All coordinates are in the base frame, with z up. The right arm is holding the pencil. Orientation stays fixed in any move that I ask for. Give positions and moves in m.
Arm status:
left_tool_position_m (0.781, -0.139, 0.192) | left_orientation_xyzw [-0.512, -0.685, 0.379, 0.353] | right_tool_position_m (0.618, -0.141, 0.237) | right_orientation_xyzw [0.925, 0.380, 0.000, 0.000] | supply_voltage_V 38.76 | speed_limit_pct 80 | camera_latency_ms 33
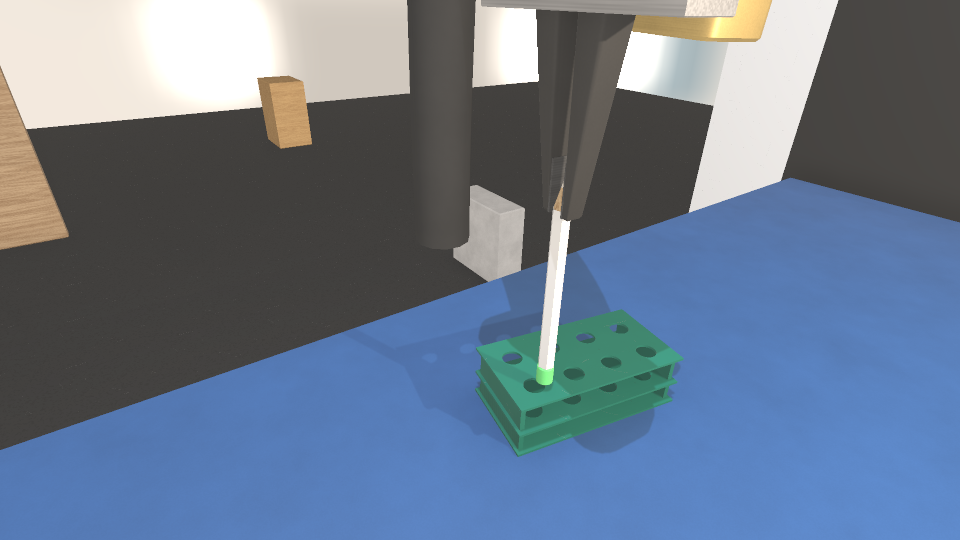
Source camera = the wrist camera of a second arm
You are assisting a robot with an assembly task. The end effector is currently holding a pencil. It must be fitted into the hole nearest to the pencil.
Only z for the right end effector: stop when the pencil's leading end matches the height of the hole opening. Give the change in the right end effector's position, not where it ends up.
(0.000, 0.000, -0.005)
